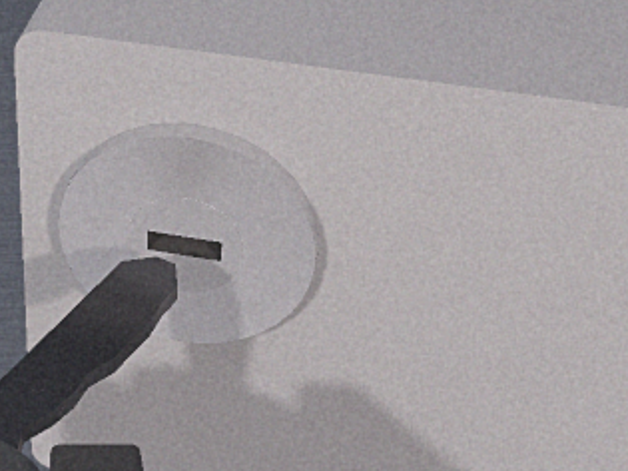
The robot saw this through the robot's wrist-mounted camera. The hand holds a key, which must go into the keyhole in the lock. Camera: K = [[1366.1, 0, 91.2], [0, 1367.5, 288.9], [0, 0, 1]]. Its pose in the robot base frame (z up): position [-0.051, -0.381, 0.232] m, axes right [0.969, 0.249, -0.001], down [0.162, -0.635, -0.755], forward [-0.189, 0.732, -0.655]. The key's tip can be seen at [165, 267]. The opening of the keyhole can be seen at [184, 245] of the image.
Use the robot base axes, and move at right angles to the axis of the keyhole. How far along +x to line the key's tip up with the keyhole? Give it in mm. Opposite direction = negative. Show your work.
Move right ≈ 1.3 mm, along [0.98, 0.00, -0.20]
Move to the far side ≈ 1.9 mm, along [-0.20, 0.00, -0.98]
x: 1.3 × 0.98 + 1.9 × -0.2 = 0.9 mm
Final answer: 0.9
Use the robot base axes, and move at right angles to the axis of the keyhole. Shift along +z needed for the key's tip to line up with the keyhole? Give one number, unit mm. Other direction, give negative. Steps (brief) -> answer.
Move right ≈ 1.3 mm, along [0.98, 0.00, -0.20]
Move to the far side ≈ 1.9 mm, along [-0.20, 0.00, -0.98]
z: 1.3 × -0.2 + 1.9 × -0.98 = -2.1 mm
Final answer: -2.1
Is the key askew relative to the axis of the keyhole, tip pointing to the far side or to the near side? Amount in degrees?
5° to the near side
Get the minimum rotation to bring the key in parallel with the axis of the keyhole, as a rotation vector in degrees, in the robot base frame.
[-1, 0, 20]
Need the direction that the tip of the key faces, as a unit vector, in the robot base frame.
[0.34, 0.94, 0.01]
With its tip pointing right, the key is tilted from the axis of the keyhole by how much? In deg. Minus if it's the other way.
19
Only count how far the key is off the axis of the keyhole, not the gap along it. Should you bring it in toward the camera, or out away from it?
Out away from it
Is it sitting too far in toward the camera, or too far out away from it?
Too far in toward the camera
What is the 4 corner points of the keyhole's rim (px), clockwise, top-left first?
[148, 230], [222, 242], [220, 261], [147, 249]
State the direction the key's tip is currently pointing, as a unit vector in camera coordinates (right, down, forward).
[0.56, -0.55, 0.62]
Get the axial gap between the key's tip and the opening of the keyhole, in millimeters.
7.0
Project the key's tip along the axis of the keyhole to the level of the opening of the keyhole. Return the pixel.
[178, 231]
